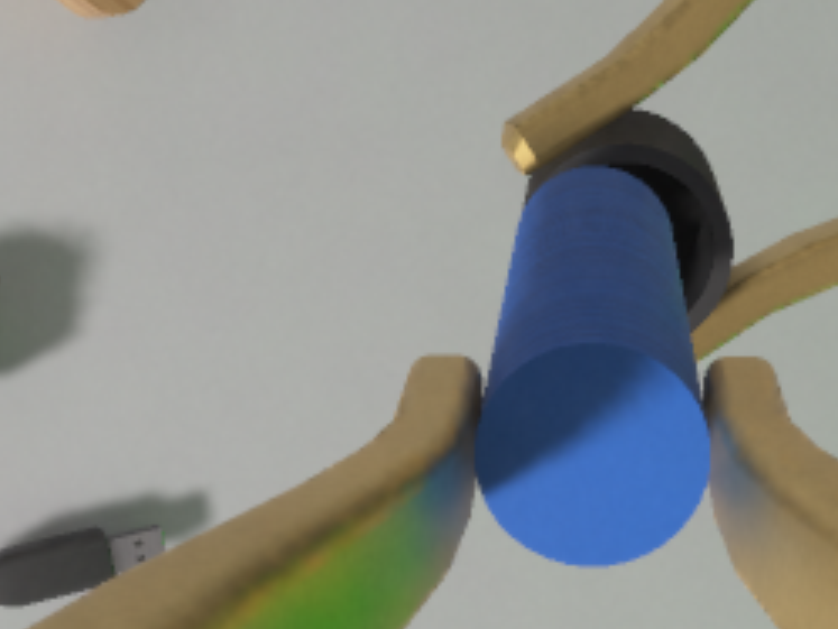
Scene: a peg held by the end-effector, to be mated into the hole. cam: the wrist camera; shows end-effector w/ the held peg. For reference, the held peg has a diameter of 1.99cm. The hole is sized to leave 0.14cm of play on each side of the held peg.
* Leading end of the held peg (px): [594, 244]
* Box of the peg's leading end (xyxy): [516, 166, 672, 319]
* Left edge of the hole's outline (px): [536, 252]
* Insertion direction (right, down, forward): [-0.04, -0.30, 0.95]
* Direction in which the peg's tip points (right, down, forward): [-0.03, -0.30, 0.95]
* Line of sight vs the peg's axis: 12 degrees
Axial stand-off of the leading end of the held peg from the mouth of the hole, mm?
Unclear when looking along the axis: roughly 0 to 19 mm. A side view would settle it.
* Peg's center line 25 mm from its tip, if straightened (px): [594, 291]
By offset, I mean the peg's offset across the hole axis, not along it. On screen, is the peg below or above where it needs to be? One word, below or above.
above
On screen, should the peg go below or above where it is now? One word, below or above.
below
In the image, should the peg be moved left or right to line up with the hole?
Right
